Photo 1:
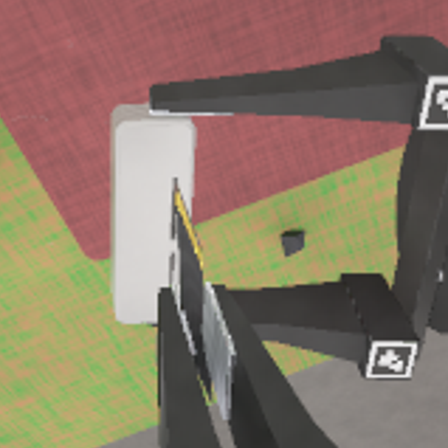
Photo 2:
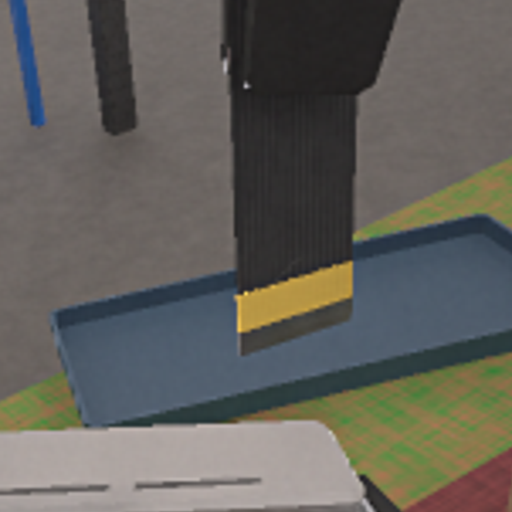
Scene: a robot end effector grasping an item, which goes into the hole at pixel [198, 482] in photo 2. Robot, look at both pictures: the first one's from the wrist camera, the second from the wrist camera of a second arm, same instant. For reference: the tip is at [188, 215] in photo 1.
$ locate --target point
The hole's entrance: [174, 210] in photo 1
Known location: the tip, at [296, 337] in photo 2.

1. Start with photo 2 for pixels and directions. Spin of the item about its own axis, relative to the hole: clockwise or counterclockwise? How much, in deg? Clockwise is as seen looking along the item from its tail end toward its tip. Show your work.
Across its tip, its midline runs from [240, 355] to [349, 319]
Matched to the hole, that would run from [230, 346] to [361, 327]
So it's rolled about 20° counterclockwise
Answer: counterclockwise, 20°

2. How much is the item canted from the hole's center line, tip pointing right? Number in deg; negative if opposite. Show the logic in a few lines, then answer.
Tip at [296, 337]
30 mm back along its center line: [295, 144]
If it were straight, that would be at [332, 149]
The difference has a component of 36.4 px left
At about 7.29 px/mm, that's 36.4 / 7.29 = 5.0 mm
Its tail end leans asin(5.0 / 30) = 10° that way, so its tip points right
Answer: 10

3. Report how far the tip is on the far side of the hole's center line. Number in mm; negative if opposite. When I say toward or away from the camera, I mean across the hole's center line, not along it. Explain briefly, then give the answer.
Photo 2: tip at [296, 337], hole at [198, 482]
Photo 1: tip at [188, 215], hole at [174, 210]
Let g be the gap along the axis, d the offset away from photo 2's camera, and s the offset to the right in photo 2
s ≈ 11.9 mm
In photo 2 it looks 24.9 mm out along the axis: 0.78 g + 0.63 d - 0.03 s = 24.9
In photo 1 it looks 2.6 mm out along the axis: 0.49 g - 0.54 d - 0.68 s = 2.6
Solving: g = 27.9 mm, d = 5.5 mm
Answer: 5.5

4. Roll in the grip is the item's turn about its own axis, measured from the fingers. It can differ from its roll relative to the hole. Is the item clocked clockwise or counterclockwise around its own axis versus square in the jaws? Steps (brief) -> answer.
Across its tip, its midline runs from [240, 355] to [349, 319]
Square in the fingers, that would run from [230, 346] to [361, 327]
So it's rolled about 21° counterclockwise
Answer: counterclockwise

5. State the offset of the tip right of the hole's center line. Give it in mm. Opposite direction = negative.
11.9
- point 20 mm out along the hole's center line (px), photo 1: [185, 242]
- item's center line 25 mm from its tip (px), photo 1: [192, 276]
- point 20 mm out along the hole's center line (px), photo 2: [211, 386]
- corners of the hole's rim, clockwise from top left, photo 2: [133, 482], [259, 476], [262, 482], [135, 488]
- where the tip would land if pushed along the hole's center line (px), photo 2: [269, 474]
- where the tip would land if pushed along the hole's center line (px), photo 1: [172, 172]
